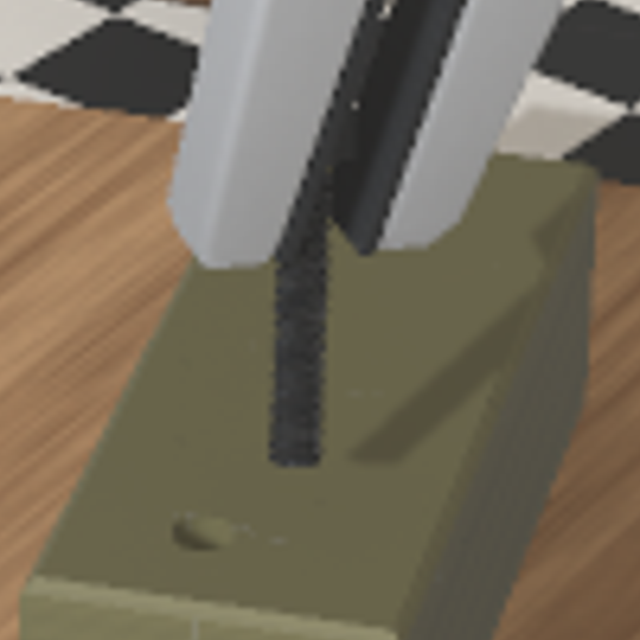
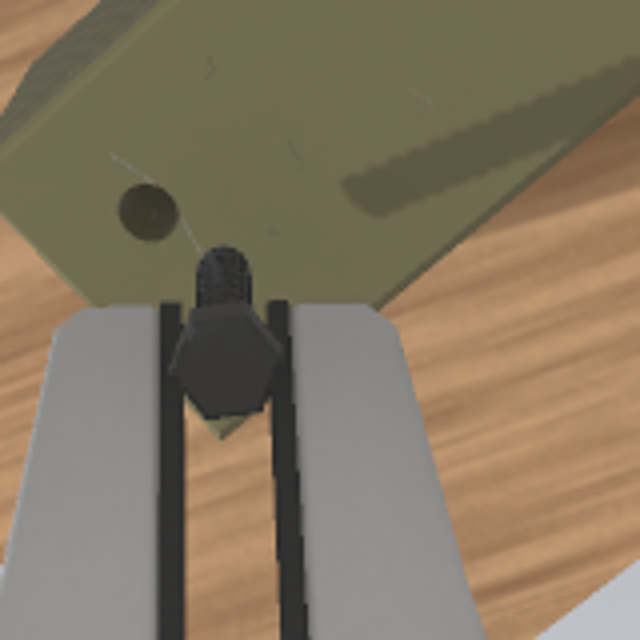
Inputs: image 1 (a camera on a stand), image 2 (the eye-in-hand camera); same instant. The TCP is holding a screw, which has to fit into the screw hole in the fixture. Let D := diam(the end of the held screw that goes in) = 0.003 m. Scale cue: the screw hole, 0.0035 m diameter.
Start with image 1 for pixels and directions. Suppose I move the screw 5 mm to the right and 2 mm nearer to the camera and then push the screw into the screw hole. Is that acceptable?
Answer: Not yet. That move goes the wrong way. Swing the screw's rear end 18° nearer to the camera, pivoting on its tip. Move the screw 5 mm to the left and 2 mm nearer to the camera. Then guide it straight in.
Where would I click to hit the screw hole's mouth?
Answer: (203, 533)
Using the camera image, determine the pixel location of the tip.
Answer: (295, 461)
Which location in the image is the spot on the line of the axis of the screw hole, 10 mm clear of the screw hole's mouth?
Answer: (207, 375)
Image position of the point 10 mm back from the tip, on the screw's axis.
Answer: (302, 280)
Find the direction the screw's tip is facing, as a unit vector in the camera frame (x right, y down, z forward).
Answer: [-0.05, 0.98, 0.21]
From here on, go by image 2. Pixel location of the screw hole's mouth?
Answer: (148, 212)
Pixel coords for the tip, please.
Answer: (223, 272)
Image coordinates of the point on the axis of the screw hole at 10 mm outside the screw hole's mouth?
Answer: (111, 299)
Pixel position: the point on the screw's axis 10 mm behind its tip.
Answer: (225, 317)
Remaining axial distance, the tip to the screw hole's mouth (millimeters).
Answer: 4 mm
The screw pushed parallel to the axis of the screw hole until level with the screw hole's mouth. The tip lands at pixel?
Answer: (235, 240)
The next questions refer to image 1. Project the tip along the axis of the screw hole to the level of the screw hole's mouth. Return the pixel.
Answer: (293, 520)
